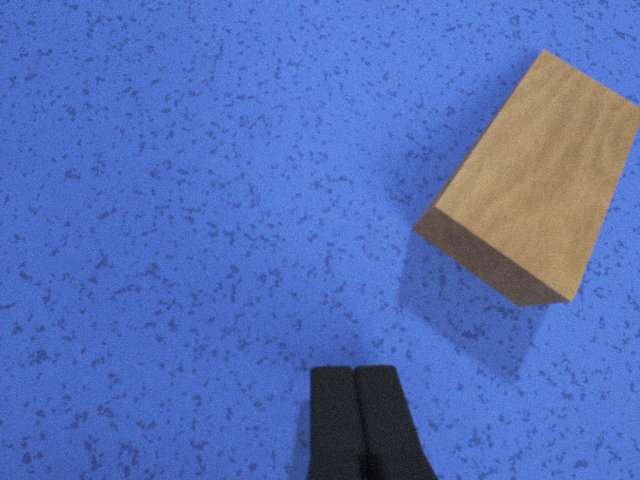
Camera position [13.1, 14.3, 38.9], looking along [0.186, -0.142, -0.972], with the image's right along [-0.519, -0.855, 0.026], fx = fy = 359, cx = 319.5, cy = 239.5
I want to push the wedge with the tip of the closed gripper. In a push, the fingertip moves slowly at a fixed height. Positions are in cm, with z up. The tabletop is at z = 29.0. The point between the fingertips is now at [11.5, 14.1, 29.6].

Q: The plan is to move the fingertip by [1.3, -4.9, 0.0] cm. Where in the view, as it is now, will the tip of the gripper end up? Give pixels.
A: [481, 236]

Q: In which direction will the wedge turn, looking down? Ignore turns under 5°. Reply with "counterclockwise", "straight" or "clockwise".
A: straight

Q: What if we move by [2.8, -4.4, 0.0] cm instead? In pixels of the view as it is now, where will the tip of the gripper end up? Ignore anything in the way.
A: [432, 199]

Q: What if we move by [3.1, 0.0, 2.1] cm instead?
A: [281, 257]
